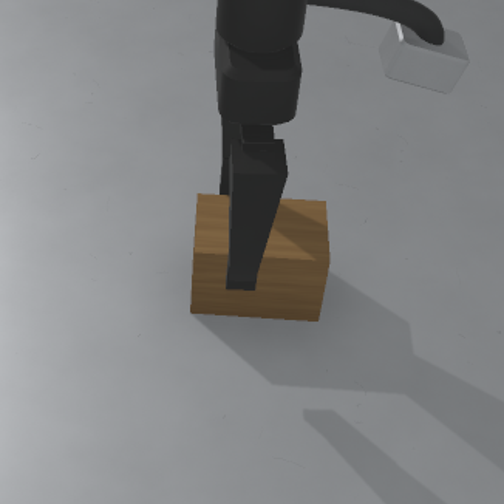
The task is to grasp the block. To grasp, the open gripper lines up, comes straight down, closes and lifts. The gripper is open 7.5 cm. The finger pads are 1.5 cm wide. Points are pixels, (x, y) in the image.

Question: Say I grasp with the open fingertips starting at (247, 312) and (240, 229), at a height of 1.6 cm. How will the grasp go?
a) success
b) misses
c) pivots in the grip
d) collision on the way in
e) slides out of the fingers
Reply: a
